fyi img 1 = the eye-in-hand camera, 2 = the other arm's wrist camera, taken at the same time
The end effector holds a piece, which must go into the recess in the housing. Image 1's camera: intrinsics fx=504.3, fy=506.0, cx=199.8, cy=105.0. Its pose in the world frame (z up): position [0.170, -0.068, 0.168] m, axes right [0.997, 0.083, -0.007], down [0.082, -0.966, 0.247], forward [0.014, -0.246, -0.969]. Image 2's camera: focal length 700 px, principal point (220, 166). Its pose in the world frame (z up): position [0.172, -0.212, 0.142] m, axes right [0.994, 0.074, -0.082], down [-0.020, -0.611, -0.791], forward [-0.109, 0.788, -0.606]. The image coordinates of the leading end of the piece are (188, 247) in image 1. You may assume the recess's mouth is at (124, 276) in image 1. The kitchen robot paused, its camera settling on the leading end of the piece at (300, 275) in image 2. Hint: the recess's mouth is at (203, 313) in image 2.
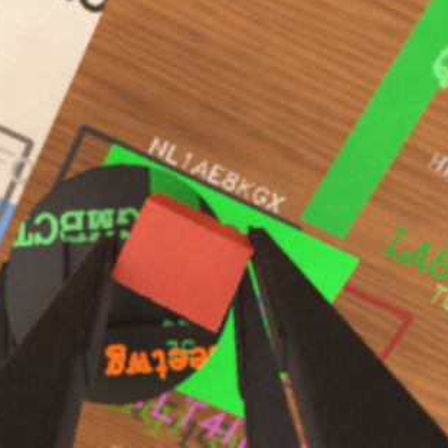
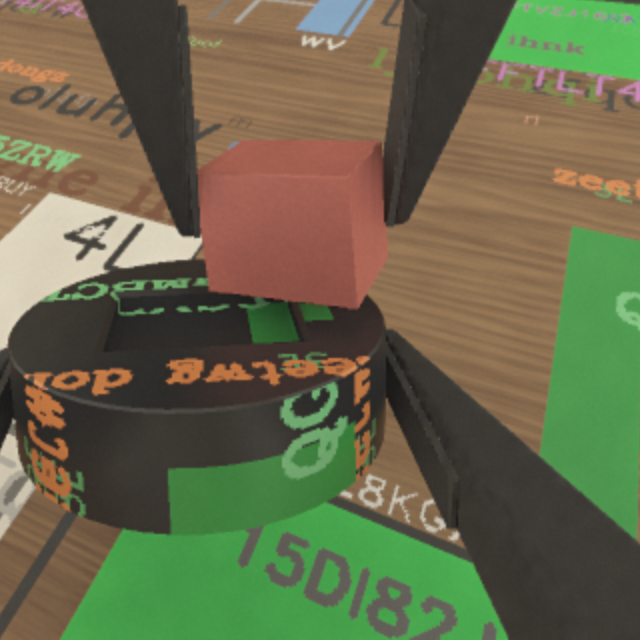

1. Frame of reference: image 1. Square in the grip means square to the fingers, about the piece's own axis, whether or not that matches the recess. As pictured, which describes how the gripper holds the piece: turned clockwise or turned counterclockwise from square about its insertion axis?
It's held turned clockwise from square.

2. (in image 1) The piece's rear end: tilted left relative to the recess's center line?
Yes

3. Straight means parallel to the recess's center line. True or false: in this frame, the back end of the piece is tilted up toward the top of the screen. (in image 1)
False

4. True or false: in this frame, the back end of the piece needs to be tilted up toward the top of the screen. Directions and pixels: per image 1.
True

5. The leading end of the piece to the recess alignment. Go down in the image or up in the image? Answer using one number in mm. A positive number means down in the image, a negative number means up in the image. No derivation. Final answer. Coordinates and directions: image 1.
+7.1

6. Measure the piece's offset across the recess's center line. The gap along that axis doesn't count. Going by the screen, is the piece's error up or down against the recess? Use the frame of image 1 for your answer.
The error is up on the screen.

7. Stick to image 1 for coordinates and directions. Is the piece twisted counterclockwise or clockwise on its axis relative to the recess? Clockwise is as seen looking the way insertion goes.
Clockwise

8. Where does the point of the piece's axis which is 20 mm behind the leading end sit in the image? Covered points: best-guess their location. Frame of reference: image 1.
(181, 263)

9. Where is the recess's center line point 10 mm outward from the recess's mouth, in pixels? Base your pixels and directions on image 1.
(119, 281)

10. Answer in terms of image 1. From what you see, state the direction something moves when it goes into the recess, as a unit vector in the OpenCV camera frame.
[-0.03, 0.22, 0.97]

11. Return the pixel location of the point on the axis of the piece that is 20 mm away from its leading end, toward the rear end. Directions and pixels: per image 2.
(288, 158)

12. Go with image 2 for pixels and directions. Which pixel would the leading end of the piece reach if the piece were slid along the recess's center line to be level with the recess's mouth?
(300, 294)

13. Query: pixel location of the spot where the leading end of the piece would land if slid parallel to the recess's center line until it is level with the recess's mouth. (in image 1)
(188, 246)
